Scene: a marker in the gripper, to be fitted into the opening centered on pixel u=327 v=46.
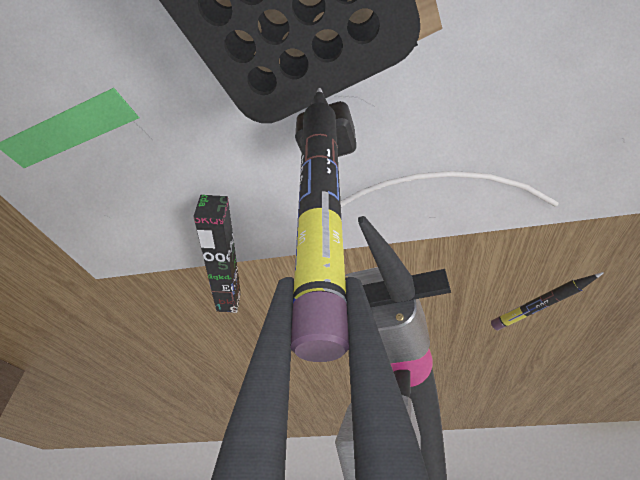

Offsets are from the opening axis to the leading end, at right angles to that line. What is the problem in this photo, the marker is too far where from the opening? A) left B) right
A
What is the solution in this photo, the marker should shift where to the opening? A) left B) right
B
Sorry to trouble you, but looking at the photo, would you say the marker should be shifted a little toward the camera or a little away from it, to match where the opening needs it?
toward
